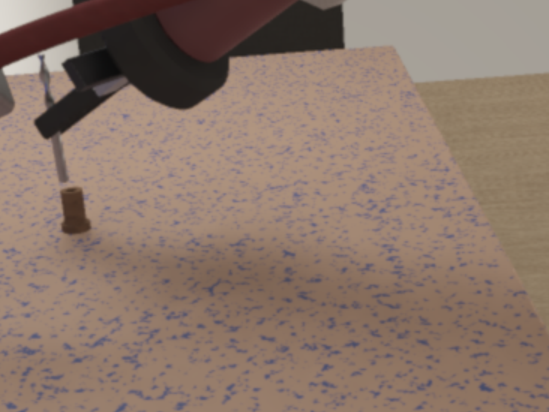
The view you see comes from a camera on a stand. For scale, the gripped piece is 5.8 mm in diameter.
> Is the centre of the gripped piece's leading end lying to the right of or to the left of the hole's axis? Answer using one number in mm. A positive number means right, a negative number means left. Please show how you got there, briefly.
Leading end at (64, 181), hole at (71, 190)
Gap along the axis ≈ 6.4 mm
Pushed straight in, it lands at (65, 192)
Its miss has a component of 5.9 px left
Scale that way ≈ 1.81 px/mm
Offset = 5.9 / 1.81 = 3.3 mm
Answer: -3.3

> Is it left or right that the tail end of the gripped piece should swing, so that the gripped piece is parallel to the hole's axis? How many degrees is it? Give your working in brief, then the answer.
Leading end at (64, 181)
50 mm back along its center line: (48, 93)
If it were straight, that would be at (51, 92)
The difference has a component of 3.7 px left
At about 1.88 px/mm, that's 3.7 / 1.88 = 2.0 mm
Its tail end leans asin(2.0 / 50) = 2° that way, so its leading end points right
Answer: right, 2°

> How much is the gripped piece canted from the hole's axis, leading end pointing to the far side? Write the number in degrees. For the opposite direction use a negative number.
3

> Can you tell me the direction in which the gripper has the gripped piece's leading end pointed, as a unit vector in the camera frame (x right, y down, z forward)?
[0.11, 0.90, 0.41]

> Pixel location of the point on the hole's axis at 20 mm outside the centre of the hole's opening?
(66, 155)

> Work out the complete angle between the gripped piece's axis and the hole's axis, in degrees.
4°
